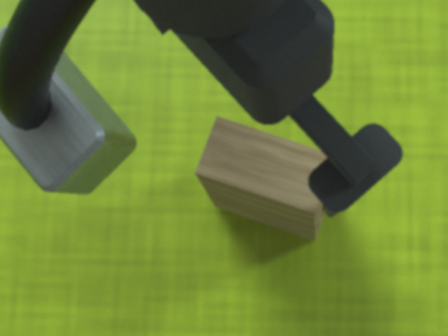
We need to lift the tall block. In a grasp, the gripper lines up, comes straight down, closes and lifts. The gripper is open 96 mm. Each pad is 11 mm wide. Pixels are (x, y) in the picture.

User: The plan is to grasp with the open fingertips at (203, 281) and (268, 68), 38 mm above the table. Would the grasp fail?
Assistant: No
